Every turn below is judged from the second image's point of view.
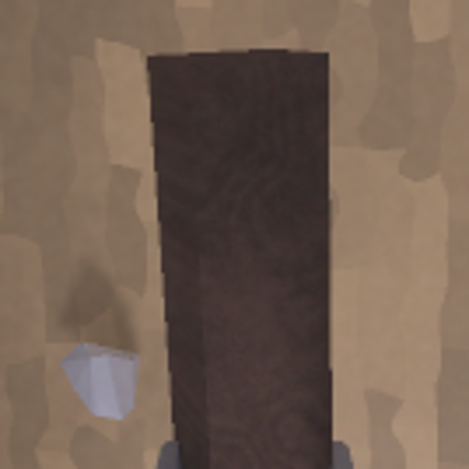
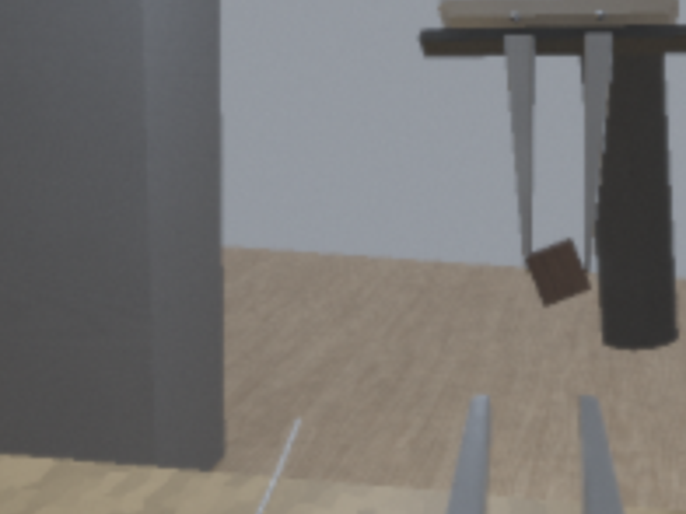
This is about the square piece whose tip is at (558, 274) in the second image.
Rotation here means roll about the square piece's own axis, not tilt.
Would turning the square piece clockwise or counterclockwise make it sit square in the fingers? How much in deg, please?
21° clockwise

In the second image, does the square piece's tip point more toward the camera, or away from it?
Toward
